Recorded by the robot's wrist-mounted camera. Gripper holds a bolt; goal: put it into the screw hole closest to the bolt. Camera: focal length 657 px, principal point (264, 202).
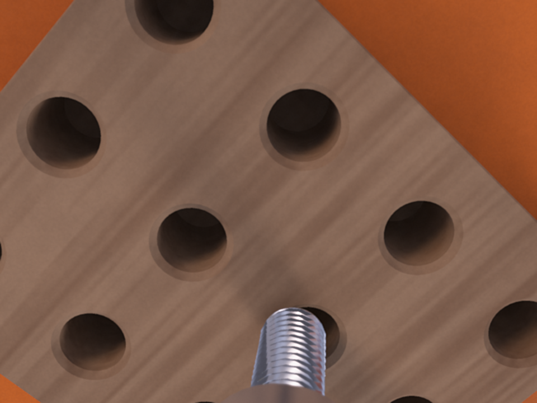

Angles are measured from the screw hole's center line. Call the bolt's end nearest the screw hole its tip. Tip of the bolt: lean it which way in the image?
Left
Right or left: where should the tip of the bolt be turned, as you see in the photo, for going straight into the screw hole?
left
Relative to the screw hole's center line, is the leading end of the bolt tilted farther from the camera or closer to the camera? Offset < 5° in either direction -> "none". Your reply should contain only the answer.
none
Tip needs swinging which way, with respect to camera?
Toward the camera.
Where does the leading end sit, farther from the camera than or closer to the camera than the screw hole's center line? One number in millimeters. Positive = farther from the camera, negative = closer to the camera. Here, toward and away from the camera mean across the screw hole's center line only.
-4.1
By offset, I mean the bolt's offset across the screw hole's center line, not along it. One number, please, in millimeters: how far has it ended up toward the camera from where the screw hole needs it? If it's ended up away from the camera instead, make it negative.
+4.1 mm
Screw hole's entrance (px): (306, 339)
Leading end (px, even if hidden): (293, 334)
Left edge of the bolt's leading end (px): (264, 336)
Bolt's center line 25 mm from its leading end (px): (287, 392)
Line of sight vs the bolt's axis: 28°
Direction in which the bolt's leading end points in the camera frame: [0.09, -0.29, 0.95]
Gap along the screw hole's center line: 3.9 mm
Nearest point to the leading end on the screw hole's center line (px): (307, 348)
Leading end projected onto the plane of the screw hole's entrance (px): (292, 326)
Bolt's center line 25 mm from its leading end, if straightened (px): (298, 397)
